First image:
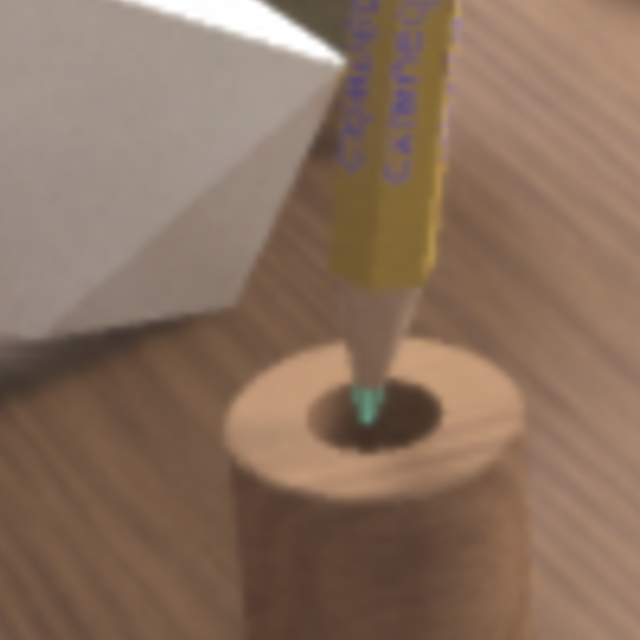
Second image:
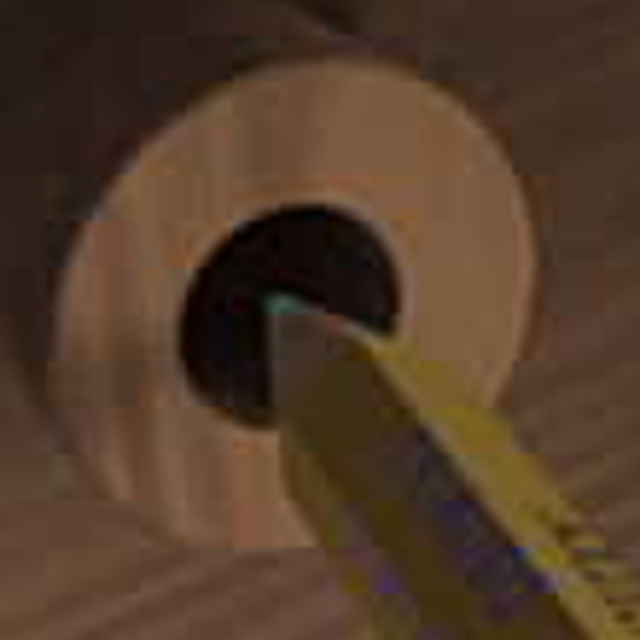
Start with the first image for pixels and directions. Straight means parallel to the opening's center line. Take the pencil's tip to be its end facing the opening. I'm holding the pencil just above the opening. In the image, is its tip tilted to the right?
No

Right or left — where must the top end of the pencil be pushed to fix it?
It must be pushed to the left.

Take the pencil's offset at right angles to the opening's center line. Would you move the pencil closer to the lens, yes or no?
No

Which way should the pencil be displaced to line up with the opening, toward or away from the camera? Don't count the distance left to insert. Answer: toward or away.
away

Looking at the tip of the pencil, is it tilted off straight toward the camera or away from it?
Toward

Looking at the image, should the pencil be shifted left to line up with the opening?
No
